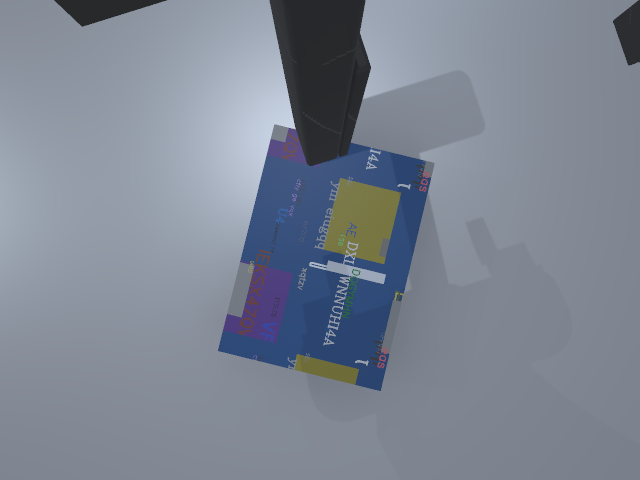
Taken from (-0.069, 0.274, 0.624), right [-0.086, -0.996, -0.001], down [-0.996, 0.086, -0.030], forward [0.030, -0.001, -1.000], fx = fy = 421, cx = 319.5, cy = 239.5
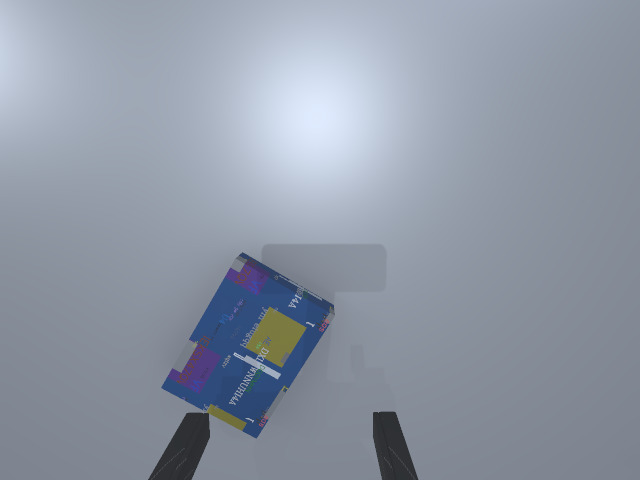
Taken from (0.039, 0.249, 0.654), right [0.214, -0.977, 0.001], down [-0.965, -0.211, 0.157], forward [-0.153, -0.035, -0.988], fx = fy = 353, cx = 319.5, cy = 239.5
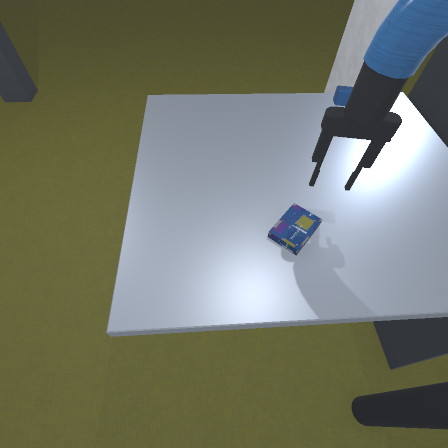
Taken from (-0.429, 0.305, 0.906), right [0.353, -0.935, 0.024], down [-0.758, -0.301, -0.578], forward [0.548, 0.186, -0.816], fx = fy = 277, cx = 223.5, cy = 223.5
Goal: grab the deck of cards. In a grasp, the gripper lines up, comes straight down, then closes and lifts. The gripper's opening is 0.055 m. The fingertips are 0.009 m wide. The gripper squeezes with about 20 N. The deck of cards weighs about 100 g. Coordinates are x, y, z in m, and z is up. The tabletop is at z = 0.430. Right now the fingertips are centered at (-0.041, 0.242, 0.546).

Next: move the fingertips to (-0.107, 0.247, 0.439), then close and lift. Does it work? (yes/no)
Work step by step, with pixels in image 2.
Open fingertips: (234, 403) and (317, 402)
Their height above the table: 0.009 m
Way in: a finger hits the deck of cards at (229, 418).
Answer: no

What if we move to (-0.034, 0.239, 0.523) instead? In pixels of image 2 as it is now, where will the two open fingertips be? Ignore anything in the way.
(236, 371) and (374, 370)

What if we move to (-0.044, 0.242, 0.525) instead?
(222, 396) and (360, 395)
